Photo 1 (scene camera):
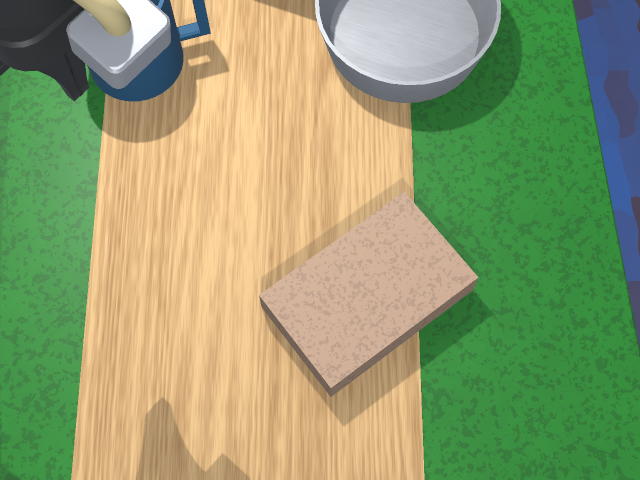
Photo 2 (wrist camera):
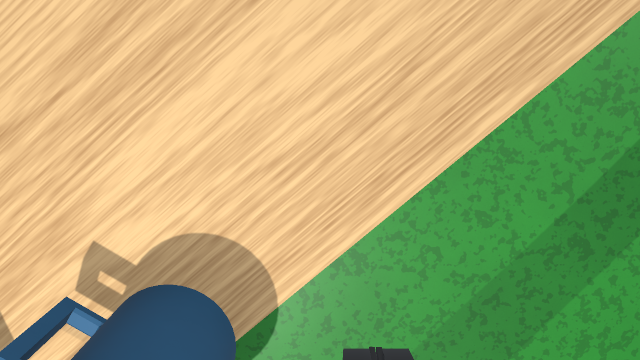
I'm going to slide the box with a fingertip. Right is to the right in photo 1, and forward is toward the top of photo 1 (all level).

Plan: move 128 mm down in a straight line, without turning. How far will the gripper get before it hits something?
All the way
